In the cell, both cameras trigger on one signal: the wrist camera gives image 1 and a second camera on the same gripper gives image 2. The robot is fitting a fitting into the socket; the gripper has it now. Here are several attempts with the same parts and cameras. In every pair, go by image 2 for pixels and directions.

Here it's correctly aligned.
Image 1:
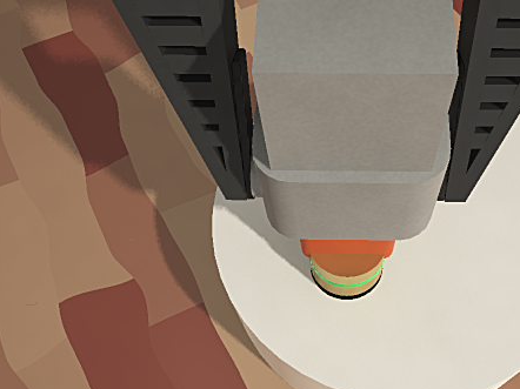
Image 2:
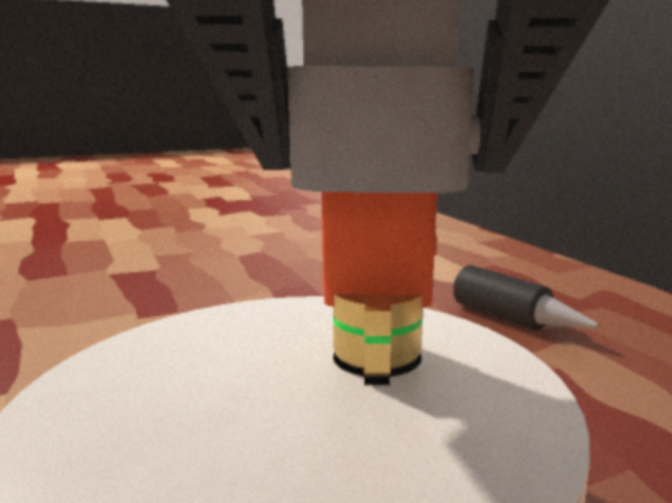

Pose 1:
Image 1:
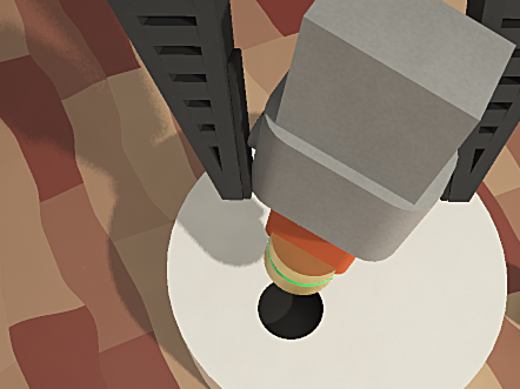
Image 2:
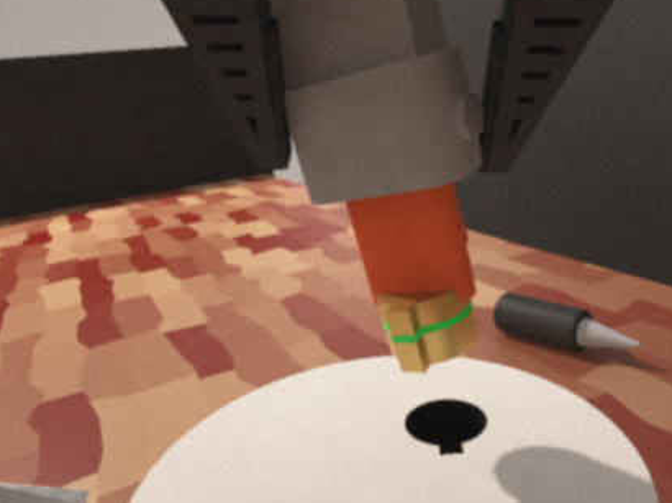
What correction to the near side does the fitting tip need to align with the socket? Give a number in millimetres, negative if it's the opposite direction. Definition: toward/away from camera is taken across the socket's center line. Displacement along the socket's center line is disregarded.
-5.3

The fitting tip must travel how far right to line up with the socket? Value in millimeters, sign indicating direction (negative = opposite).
+1.0

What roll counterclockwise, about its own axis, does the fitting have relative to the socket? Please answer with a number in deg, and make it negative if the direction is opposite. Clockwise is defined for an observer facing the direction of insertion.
-26

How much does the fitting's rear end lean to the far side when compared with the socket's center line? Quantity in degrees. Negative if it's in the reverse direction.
-1
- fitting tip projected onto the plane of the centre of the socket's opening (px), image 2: (442, 433)
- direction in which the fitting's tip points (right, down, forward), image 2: [0.25, 0.93, 0.28]

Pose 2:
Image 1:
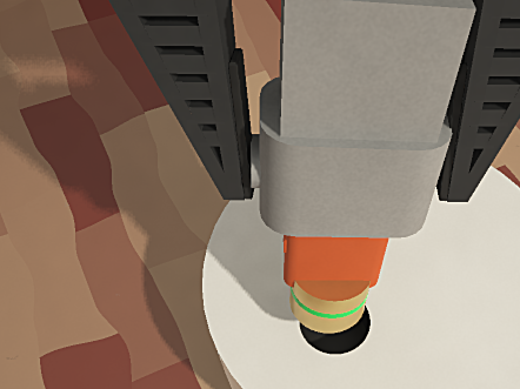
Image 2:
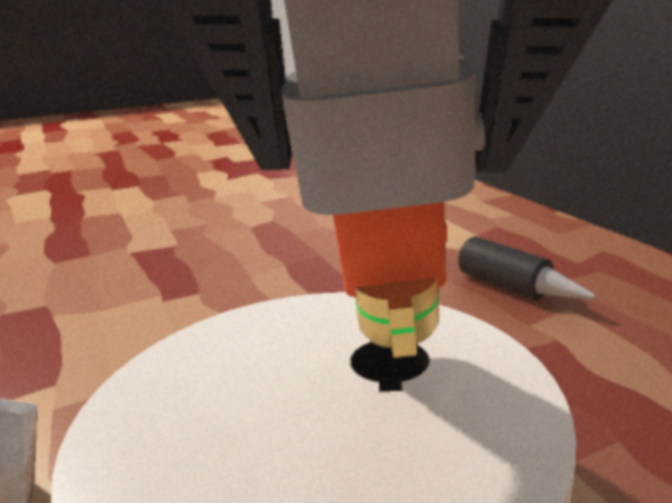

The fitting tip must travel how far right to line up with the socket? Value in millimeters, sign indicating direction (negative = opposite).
-2.5

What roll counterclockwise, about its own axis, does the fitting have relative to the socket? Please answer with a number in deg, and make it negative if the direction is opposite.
+4

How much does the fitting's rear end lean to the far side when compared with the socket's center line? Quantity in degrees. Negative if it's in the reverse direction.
-10
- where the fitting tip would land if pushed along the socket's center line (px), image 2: (399, 359)
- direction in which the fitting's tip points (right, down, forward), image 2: [0.09, 0.83, 0.55]

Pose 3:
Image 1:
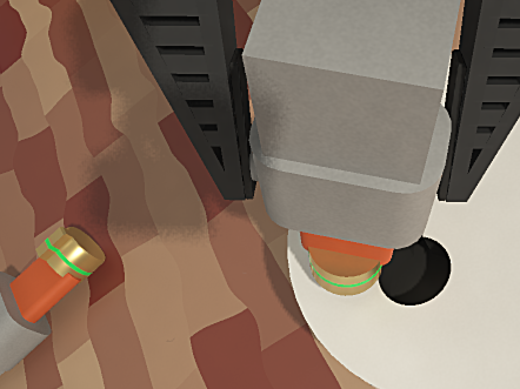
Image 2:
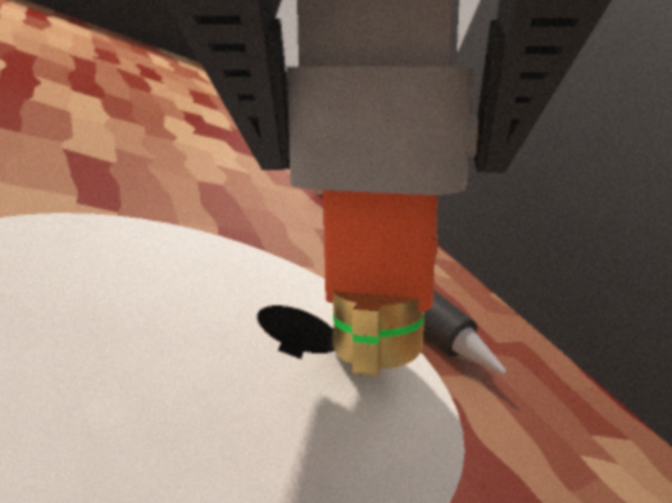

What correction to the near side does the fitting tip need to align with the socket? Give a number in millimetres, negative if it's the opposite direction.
-1.3

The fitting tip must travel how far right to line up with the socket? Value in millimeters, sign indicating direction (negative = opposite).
-18.1

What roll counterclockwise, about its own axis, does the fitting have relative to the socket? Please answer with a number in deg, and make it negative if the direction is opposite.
-11
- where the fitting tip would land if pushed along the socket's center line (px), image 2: (371, 362)
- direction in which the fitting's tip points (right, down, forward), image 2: [-0.01, 0.96, 0.28]

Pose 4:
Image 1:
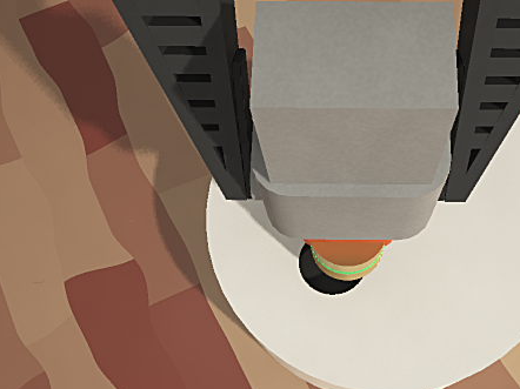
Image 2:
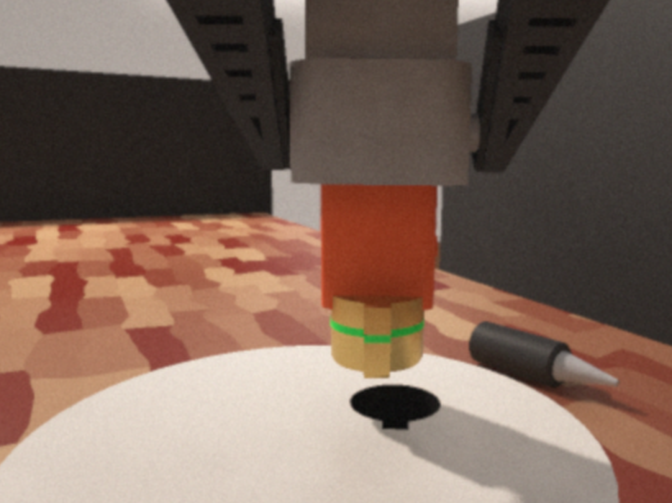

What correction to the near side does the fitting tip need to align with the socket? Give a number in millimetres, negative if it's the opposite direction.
-1.2

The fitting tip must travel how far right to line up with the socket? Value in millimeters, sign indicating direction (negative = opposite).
+4.1

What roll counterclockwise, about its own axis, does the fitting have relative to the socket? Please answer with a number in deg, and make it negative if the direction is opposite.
+1

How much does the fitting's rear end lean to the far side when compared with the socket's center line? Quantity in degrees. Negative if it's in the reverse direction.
0
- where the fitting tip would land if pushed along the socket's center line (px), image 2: (376, 403)
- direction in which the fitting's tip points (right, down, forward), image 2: [-0.01, 0.99, 0.17]
